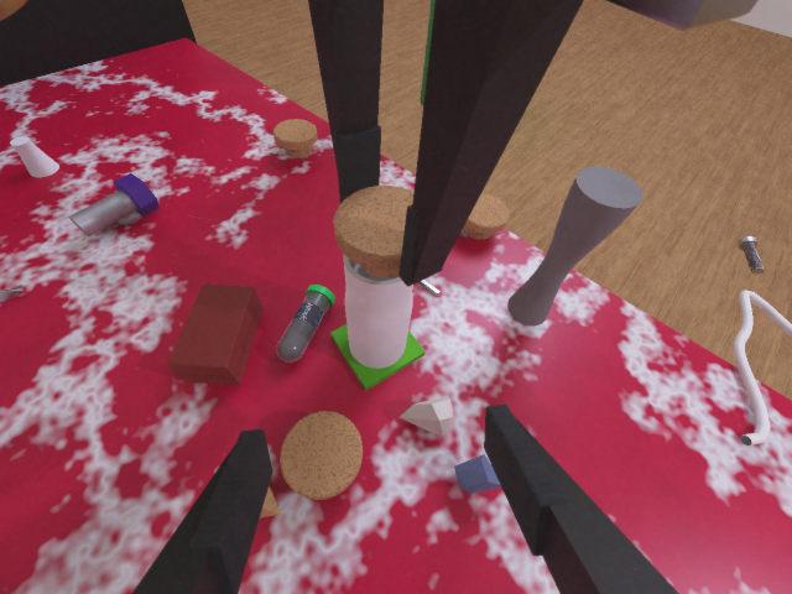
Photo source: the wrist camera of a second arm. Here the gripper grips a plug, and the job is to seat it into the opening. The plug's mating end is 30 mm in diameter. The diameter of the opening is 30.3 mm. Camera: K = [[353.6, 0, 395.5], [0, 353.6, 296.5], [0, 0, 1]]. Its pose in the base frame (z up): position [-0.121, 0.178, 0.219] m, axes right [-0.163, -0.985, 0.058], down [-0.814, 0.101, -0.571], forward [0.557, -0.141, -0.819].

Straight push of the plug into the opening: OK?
No. Move the plug 0.2 cm to the left and 0.4 cm further from the camera. Then slide it straight in.
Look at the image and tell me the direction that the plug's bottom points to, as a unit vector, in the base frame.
[0.01, -0.02, -1.00]
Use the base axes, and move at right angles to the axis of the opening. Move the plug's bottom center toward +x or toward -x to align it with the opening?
+x
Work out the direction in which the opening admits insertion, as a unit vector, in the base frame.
[0.00, 0.00, -1.00]
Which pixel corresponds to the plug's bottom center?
(385, 255)
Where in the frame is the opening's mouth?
(380, 255)
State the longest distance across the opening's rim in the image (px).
64
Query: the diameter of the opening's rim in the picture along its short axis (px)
48
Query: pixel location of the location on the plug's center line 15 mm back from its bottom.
(385, 232)
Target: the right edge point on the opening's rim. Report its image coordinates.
(412, 256)
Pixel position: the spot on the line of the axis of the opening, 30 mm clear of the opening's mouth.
(382, 205)
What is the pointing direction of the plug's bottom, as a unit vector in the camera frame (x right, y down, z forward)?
[-0.04, 0.56, 0.83]
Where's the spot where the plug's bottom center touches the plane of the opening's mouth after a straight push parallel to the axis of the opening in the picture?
(384, 262)
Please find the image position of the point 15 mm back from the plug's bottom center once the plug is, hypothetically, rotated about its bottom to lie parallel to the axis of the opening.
(386, 232)
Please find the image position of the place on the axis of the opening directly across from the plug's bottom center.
(380, 249)
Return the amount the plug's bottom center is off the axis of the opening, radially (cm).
0.5
